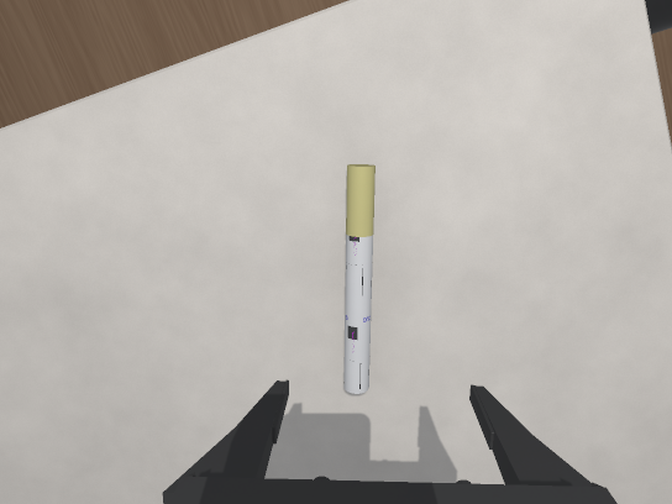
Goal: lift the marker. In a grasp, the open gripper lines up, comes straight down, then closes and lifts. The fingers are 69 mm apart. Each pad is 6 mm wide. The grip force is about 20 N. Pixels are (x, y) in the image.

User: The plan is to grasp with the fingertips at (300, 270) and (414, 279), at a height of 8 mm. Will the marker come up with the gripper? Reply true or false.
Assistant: true
